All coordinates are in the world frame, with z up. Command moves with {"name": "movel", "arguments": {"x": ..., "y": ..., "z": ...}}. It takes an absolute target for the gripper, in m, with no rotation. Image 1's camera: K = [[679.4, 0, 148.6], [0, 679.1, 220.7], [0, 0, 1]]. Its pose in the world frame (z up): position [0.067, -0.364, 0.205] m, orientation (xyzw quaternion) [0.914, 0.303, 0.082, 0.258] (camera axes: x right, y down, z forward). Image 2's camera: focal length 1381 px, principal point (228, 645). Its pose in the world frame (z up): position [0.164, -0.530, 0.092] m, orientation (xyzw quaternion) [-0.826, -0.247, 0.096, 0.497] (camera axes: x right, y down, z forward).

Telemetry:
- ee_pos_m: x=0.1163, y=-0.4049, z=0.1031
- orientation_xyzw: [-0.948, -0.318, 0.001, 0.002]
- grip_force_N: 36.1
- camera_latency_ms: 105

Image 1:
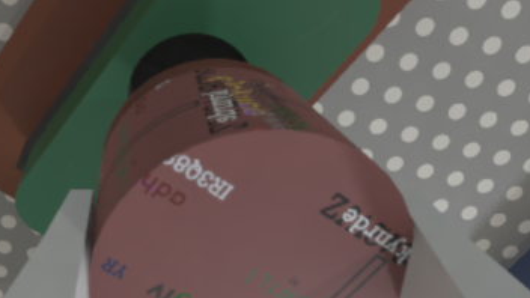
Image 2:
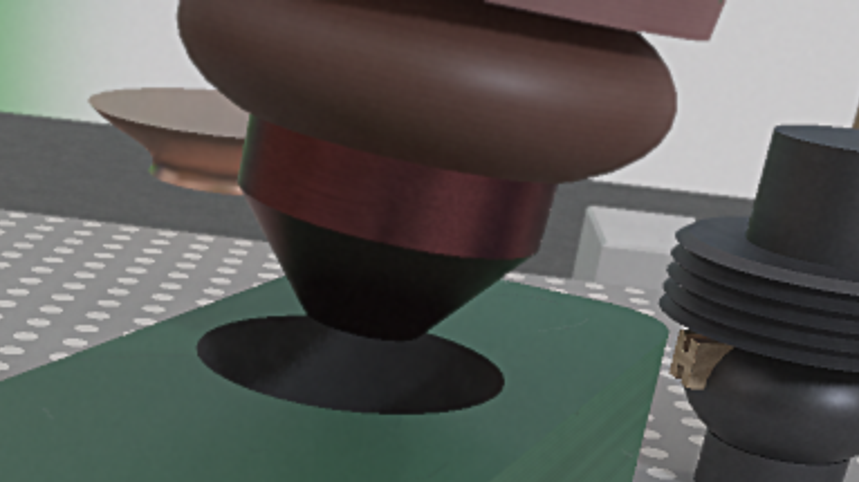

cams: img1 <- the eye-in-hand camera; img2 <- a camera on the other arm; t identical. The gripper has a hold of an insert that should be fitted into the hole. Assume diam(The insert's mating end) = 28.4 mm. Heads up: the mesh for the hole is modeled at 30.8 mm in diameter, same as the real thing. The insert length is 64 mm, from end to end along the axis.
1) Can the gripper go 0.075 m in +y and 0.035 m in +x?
{"name": "movel", "arguments": {"x": 0.1513, "y": -0.3299, "z": 0.1031}}
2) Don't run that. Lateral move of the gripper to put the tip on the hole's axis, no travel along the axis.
{"name": "movel", "arguments": {"x": 0.1143, "y": -0.4020, "z": 0.1031}}
